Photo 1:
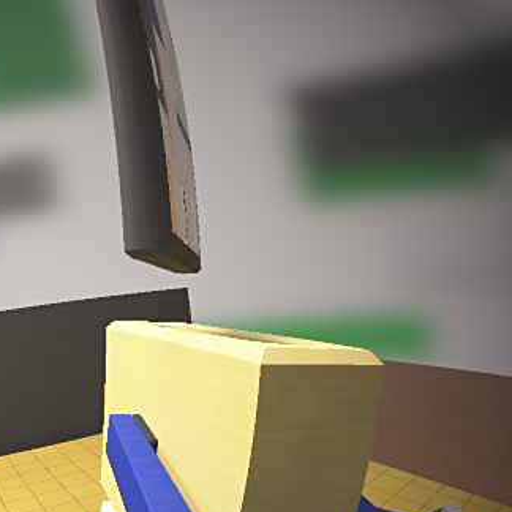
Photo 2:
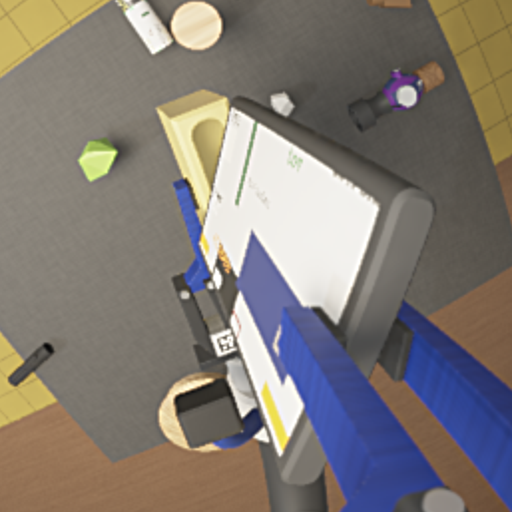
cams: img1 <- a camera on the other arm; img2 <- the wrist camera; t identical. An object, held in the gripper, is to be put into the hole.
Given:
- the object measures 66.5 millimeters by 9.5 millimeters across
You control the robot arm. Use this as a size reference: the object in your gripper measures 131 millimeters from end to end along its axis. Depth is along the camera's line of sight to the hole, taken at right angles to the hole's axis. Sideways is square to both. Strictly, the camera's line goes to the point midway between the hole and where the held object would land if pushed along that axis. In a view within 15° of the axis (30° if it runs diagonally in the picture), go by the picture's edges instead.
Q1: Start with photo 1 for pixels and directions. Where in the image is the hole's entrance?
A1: (205, 329)
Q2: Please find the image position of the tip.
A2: (172, 267)
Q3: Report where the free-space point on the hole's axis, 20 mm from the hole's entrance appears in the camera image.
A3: (204, 241)
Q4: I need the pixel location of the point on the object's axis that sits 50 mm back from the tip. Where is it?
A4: (155, 90)
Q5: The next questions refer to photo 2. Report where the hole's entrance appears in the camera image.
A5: (231, 196)
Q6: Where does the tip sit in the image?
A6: (224, 176)
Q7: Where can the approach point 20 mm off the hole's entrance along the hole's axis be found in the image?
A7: (243, 209)
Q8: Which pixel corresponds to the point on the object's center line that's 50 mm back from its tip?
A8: (256, 217)
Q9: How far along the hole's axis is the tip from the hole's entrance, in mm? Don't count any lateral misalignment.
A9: 15.1 mm
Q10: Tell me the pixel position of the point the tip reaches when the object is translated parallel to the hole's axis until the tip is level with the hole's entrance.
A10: (216, 168)
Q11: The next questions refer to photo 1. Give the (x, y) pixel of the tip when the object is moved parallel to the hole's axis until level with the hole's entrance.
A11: (172, 325)
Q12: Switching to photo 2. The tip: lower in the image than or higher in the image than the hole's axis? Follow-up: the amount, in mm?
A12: higher, 12.3 mm
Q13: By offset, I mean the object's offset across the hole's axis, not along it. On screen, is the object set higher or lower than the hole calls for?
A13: higher
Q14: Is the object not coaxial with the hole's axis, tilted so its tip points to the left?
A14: no
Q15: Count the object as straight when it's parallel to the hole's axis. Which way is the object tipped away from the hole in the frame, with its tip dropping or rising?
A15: rising
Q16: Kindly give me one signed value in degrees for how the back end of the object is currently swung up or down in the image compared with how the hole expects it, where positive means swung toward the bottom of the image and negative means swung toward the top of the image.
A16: +2°
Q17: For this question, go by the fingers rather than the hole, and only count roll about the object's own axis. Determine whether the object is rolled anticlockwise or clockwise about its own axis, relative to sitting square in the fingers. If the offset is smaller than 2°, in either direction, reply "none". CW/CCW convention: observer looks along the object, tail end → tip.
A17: clockwise
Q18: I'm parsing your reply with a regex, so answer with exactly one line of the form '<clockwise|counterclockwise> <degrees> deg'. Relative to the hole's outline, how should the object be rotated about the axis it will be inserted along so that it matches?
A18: counterclockwise 32 deg
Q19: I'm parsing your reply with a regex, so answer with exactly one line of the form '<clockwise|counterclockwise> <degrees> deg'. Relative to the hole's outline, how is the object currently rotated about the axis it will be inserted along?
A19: clockwise 32 deg
